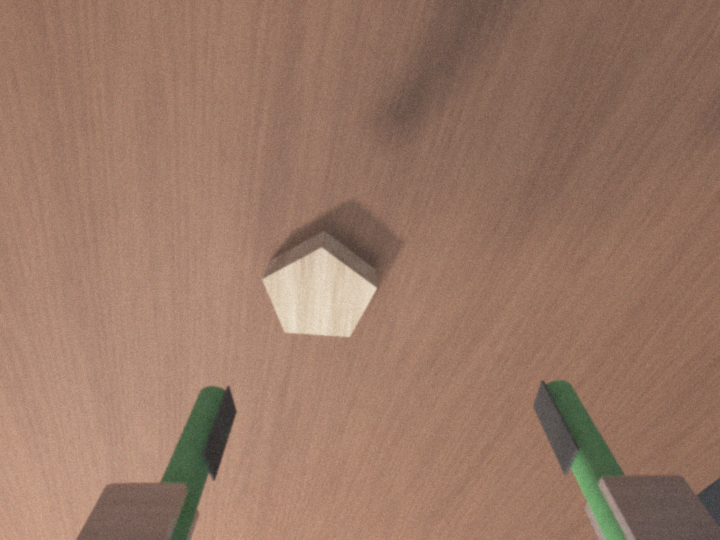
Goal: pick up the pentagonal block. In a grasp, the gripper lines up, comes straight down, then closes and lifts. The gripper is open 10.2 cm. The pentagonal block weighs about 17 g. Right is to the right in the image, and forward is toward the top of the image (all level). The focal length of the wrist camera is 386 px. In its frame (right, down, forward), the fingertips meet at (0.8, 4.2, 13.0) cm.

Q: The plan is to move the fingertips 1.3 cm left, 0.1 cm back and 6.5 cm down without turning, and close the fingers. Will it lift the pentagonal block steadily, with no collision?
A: Yes.
